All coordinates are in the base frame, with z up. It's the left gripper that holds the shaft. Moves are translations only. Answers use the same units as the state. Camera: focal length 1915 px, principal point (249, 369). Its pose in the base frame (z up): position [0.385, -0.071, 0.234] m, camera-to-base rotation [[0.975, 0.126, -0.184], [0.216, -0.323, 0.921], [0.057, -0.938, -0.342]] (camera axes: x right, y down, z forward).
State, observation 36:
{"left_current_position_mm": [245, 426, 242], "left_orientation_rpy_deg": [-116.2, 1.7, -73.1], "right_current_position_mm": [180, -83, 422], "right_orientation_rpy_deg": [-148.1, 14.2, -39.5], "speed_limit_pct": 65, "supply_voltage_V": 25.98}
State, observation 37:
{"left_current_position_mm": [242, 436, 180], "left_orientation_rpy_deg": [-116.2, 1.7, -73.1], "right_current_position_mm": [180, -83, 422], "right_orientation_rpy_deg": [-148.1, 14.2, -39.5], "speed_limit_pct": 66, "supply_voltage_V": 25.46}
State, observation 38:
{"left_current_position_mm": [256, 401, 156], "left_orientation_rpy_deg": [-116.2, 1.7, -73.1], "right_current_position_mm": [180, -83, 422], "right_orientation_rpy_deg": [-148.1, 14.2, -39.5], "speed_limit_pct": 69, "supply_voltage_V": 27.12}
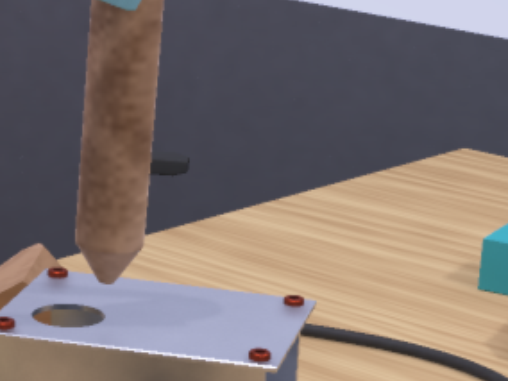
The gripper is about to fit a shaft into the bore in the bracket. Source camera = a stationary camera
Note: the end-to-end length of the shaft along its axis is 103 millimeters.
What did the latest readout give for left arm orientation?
[-116.2, 1.7, -73.1]

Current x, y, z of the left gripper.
[256, 401, 156]
